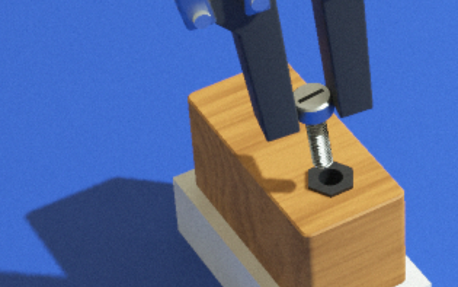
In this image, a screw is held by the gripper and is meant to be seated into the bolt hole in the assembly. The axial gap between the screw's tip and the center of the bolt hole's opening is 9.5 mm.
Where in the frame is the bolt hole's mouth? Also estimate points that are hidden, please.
(330, 177)

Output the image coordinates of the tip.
(322, 161)

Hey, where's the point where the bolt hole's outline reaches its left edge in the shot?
(318, 177)

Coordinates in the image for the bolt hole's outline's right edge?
(343, 176)

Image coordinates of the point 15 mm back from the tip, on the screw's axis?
(315, 122)

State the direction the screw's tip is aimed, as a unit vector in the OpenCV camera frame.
[0.07, 0.70, 0.71]

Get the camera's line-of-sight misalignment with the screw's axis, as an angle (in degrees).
45 degrees

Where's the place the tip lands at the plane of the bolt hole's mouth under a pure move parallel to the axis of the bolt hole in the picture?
(323, 186)

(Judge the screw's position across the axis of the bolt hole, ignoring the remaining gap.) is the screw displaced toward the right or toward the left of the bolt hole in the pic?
toward the left

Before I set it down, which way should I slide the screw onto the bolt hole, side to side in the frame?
Right

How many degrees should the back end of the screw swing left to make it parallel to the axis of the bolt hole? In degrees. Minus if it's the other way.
-5

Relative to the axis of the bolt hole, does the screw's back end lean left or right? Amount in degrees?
left, 5 degrees

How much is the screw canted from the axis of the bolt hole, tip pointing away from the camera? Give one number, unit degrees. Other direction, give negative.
2

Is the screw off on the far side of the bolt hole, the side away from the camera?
No

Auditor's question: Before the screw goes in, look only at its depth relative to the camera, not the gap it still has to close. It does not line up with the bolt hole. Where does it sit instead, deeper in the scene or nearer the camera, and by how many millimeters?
Nearer the camera, 3.7 mm
